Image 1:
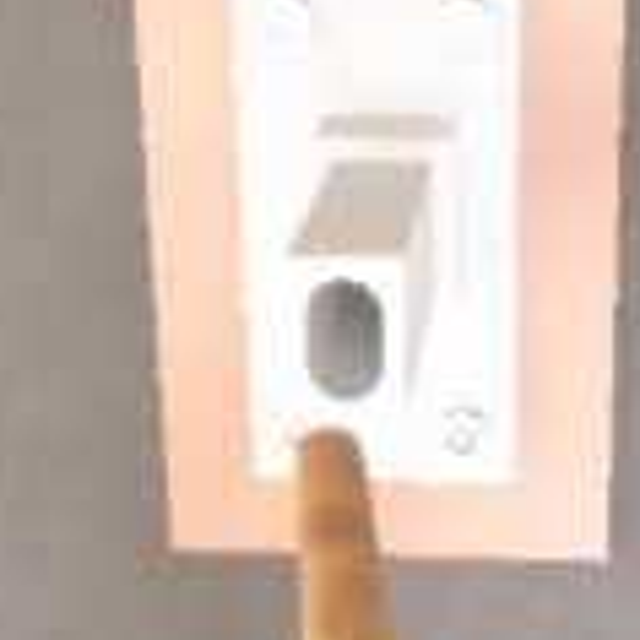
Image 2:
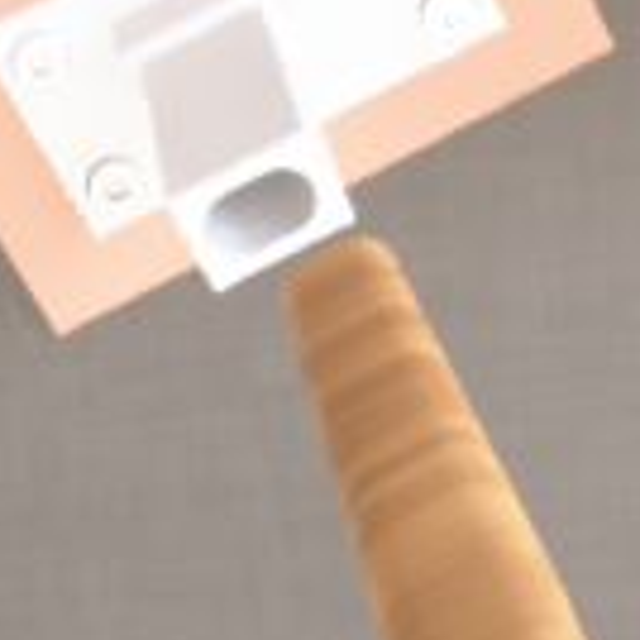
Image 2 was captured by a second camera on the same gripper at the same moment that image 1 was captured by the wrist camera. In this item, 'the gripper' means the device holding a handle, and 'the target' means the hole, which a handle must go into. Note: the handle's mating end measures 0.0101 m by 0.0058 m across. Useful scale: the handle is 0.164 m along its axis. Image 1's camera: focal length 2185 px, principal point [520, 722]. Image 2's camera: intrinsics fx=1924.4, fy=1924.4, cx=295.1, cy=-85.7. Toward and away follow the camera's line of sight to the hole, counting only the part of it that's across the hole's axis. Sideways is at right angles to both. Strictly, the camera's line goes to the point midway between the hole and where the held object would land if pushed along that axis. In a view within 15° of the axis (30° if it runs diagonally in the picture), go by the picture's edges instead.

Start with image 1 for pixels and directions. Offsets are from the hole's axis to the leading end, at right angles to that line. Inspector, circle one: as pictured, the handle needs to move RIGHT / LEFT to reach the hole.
Left
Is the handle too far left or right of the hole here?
right
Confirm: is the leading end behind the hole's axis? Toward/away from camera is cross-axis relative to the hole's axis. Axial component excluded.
yes
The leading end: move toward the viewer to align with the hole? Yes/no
yes
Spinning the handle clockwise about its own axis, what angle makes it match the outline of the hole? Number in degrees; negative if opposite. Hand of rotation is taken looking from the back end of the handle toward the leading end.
-0.4
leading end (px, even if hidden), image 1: [328, 463]
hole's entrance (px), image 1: [344, 341]
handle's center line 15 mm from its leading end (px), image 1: [337, 543]
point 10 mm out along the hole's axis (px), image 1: [330, 378]
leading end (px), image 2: [332, 268]
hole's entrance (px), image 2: [260, 213]
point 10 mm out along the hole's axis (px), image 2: [273, 262]
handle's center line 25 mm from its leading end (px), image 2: [376, 377]
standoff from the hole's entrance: 16.7 mm
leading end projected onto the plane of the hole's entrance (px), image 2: [304, 184]
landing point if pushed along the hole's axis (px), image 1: [351, 395]
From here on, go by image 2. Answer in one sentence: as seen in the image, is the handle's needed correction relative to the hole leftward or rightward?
Its needed correction is leftward.
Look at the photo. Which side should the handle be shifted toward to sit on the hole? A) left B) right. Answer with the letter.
A
